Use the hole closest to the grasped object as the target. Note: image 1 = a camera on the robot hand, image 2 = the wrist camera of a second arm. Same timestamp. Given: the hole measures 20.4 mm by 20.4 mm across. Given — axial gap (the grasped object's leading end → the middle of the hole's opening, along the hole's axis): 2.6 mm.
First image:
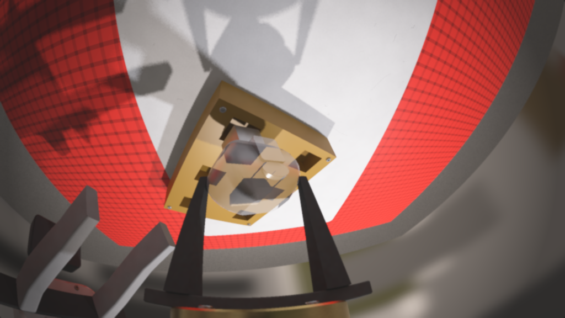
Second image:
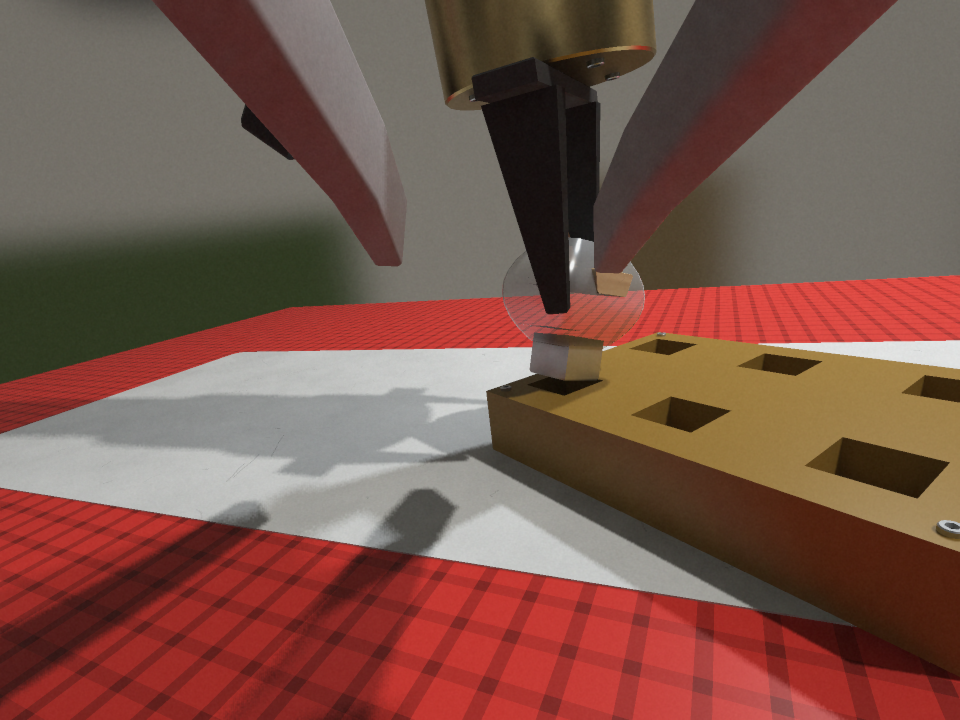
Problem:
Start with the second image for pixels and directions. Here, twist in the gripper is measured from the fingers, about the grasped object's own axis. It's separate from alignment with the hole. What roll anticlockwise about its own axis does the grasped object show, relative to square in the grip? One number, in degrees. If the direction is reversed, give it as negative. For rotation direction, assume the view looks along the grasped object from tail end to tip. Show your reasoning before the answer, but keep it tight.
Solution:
Across its tip, its midline runs from (547, 372) to (581, 380)
Square in the fingers, that would run from (541, 372) to (586, 379)
So it's rolled about 32° clockwise
Answer: -32

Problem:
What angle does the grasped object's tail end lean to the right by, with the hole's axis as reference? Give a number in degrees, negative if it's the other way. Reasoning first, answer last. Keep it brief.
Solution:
Tip at (563, 376)
30 mm back along its center line: (573, 296)
If it were straight, that would be at (557, 297)
The difference has a component of 16.5 px to the right
At about 2.77 px/mm, that's 16.5 / 2.77 = 6.0 mm
Its tail end leans asin(6.0 / 30) = 12° that way, so its tip points to the left
Answer: +12

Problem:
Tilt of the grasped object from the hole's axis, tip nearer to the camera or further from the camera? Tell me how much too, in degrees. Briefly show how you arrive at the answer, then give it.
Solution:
If it were straight, the grasped object would be seen about 72° from end-on
It's seen about 83° from end-on
Its tail end leans 83 - 72 = 11° further from the camera, so its tip points nearer to the camera
Answer: nearer, 11 degrees

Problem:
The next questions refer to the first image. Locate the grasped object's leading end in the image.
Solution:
(239, 136)

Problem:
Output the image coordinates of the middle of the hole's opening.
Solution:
(239, 134)

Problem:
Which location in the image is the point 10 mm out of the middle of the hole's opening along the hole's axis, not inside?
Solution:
(240, 144)

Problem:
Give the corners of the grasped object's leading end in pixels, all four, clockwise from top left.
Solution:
(234, 124), (257, 129), (244, 146), (222, 143)

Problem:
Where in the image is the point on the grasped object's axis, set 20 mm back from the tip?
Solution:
(248, 161)

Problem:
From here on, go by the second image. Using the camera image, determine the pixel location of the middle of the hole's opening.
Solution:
(564, 382)

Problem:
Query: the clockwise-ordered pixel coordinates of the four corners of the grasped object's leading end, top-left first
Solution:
(530, 372), (562, 372), (596, 380), (564, 380)

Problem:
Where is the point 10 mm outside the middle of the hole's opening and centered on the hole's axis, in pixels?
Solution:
(562, 357)

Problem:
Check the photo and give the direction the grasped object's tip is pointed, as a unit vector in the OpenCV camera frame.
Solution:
[-0.11, 0.99, 0.11]

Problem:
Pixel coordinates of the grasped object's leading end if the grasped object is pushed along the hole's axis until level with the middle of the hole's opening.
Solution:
(564, 382)

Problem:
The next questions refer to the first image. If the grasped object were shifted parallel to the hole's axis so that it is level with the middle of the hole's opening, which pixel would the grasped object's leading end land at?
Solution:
(239, 134)

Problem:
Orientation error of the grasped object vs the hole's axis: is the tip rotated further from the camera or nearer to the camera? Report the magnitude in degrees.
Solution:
nearer, 9 degrees

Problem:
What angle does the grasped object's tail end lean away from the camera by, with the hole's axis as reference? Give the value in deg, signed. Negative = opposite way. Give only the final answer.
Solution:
+9

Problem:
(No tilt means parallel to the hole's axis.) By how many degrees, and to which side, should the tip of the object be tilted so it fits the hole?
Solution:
13° to the right

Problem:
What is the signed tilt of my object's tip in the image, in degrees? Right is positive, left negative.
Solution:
-13°
